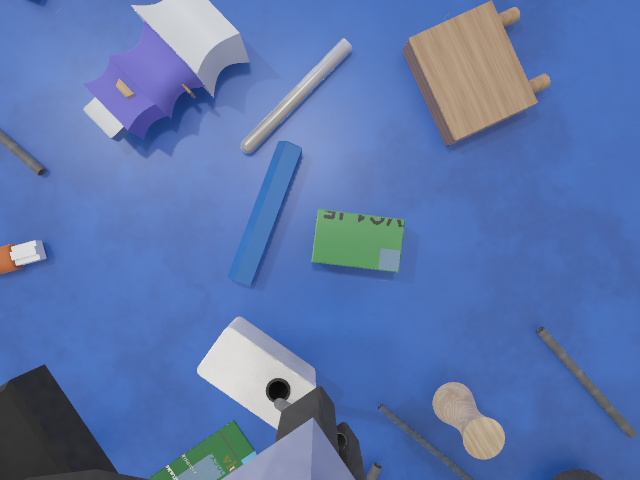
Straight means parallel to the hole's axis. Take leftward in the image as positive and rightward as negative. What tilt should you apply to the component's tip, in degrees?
-14.2°
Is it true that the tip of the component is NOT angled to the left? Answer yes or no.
no
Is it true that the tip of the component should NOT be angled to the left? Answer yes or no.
yes
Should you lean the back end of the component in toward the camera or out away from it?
away
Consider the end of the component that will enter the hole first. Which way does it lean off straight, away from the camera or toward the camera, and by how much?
Away from the camera, 15.8°
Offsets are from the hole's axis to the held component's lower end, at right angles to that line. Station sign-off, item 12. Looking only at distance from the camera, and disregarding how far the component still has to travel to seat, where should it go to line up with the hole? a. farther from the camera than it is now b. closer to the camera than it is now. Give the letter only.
b
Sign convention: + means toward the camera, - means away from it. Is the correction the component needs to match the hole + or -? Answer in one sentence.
The correction is +.
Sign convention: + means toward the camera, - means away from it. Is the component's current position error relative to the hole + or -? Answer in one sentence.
The error is -.
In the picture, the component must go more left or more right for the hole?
More left
